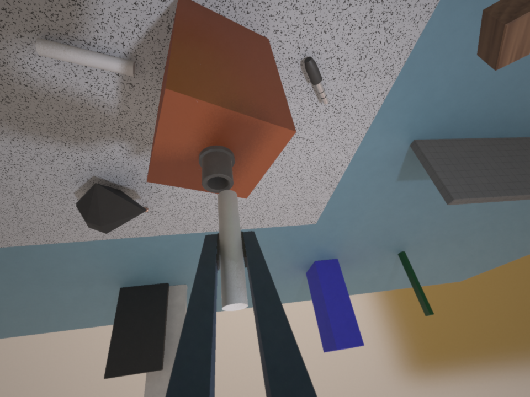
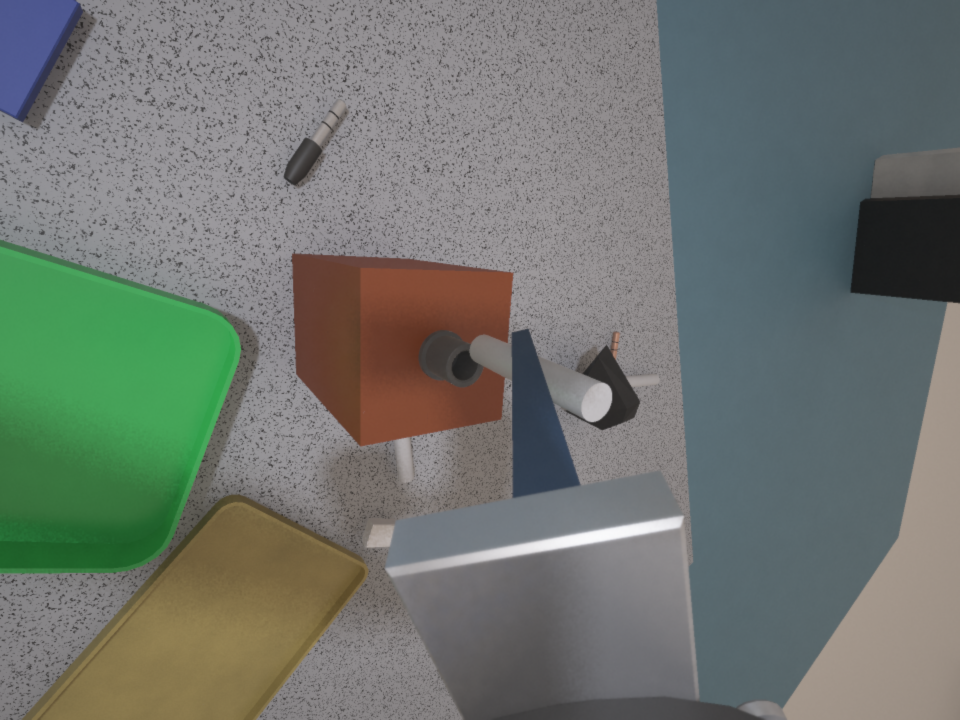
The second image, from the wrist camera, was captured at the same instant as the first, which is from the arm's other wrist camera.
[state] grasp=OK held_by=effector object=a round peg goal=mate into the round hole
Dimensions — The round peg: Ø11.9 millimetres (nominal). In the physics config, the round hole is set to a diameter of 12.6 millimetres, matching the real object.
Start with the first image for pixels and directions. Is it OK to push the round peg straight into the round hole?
Not yet. Tilt the round peg's rear end 3° away from the camera, pivoting on its tip. Shift the round peg 5.3 mm left and 7.4 mm toward the camera. Then slide it straight in.
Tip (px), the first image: x=227, y=196
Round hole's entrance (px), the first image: x=217, y=184
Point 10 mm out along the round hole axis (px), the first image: x=218, y=198
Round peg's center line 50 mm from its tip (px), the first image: x=232, y=276
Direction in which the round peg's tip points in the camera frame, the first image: [-0.14, -0.79, 0.60]
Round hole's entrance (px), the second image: x=466, y=366
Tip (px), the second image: x=482, y=349
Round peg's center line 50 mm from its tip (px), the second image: x=563, y=386
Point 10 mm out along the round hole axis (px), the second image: x=479, y=372
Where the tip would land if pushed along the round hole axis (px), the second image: x=477, y=347
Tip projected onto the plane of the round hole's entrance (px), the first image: x=227, y=191
